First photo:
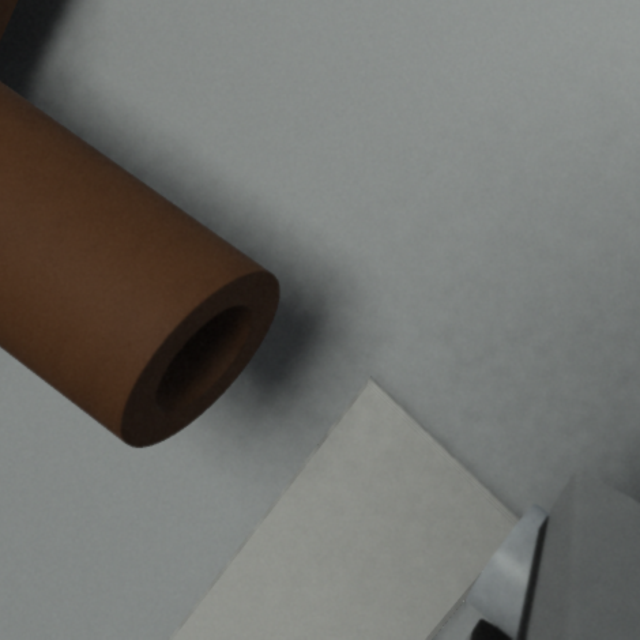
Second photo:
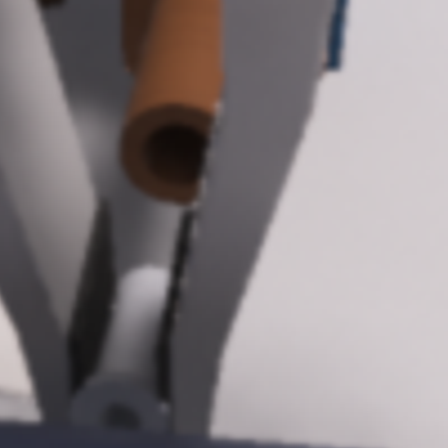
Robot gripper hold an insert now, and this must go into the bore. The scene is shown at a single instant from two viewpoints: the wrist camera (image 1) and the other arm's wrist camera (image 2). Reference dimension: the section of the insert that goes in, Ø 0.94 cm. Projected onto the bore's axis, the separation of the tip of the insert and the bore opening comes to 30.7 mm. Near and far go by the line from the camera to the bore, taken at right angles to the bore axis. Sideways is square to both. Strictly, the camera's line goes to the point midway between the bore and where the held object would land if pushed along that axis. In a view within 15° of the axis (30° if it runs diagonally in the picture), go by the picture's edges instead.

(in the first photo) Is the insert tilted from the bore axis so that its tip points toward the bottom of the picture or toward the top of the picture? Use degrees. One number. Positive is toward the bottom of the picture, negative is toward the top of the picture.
-2
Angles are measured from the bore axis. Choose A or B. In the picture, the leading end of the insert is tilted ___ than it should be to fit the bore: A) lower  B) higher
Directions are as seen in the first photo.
B
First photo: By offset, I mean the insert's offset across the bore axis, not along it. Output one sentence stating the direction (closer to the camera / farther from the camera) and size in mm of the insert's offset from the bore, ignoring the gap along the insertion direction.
The insert is 2.2 mm farther from the camera.
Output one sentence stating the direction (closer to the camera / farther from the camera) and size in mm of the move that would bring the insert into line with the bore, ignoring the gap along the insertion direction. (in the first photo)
Move it 2.2 mm closer to the camera.
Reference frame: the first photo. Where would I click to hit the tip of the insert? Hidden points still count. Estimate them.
(501, 551)
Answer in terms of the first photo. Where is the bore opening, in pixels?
(205, 358)
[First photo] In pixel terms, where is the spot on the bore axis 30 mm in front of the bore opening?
(481, 561)
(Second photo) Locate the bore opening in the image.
(178, 155)
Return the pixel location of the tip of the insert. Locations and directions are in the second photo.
(153, 295)
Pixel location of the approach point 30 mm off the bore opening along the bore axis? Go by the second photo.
(153, 276)
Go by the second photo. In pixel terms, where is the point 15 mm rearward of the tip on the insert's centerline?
(134, 364)
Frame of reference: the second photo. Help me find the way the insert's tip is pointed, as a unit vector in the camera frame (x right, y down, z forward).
[0.22, -0.51, 0.83]
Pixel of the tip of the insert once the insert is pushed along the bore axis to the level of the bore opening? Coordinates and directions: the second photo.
(178, 170)
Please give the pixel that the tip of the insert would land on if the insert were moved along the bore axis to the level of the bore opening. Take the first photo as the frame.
(225, 349)
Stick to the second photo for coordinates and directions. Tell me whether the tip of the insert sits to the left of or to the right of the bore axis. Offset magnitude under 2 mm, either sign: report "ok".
ok
